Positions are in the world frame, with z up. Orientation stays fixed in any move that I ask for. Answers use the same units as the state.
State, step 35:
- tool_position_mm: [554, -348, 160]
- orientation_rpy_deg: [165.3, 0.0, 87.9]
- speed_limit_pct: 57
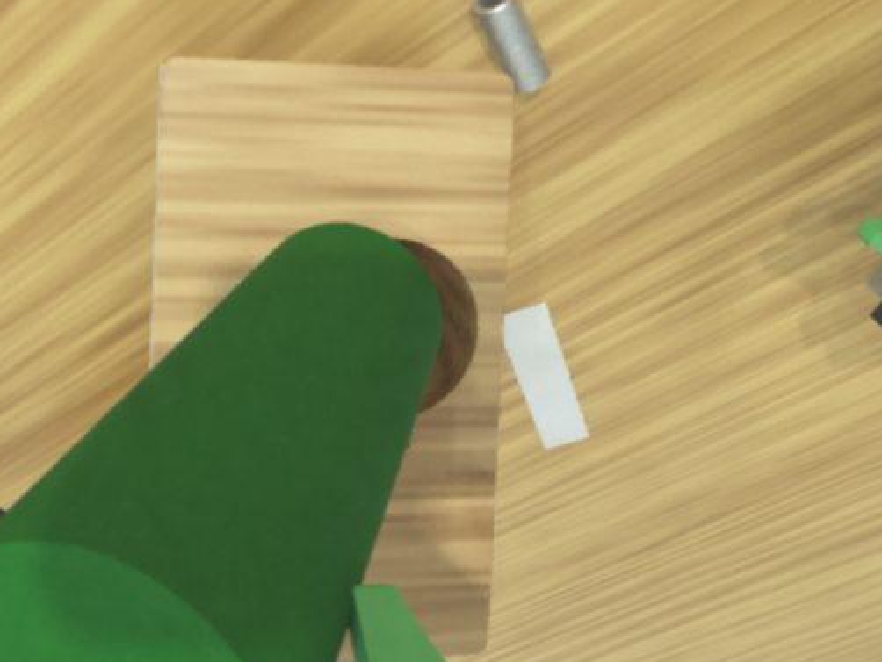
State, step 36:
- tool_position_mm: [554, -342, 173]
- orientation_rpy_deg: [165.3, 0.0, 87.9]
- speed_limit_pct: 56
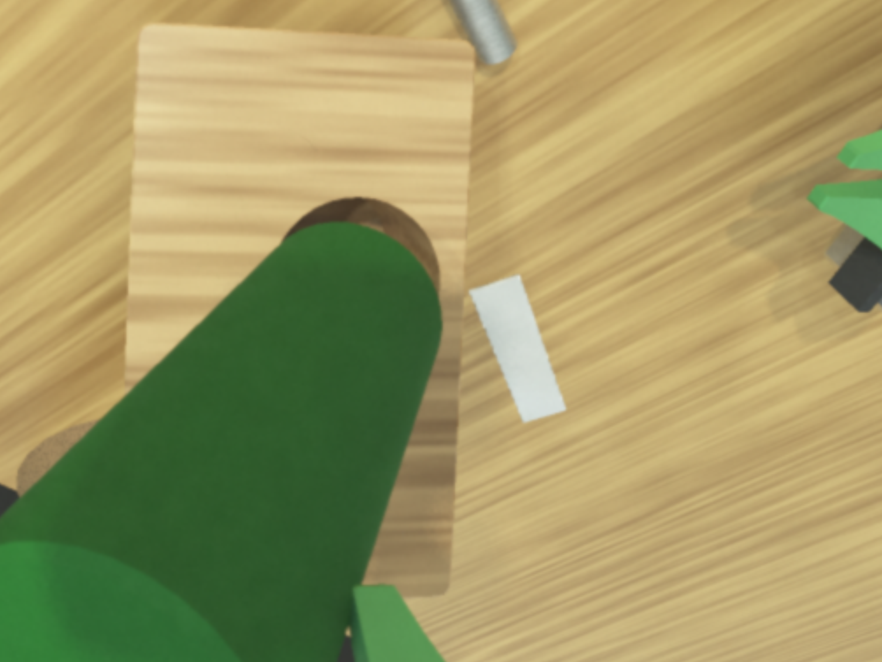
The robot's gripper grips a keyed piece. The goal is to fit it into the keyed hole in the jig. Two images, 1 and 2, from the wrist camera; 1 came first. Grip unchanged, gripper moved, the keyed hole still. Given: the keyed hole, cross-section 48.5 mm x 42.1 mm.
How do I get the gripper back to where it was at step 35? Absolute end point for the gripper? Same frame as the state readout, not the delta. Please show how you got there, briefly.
Now at [554, -342, 173]
Move by [0, -6, -13]
x: 554 + 0 = 554
y: -342 - 6 = -348
z: 173 - 13 = 160
=> [554, -348, 160]
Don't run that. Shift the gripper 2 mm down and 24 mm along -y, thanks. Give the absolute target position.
[554, -366, 171]
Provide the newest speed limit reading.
56%
